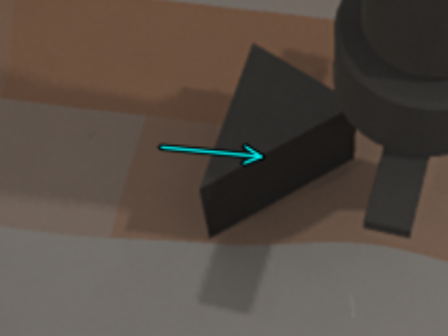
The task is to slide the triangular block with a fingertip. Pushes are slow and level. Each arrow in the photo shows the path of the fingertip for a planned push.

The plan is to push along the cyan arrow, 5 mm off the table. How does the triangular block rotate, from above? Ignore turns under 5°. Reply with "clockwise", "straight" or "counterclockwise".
straight
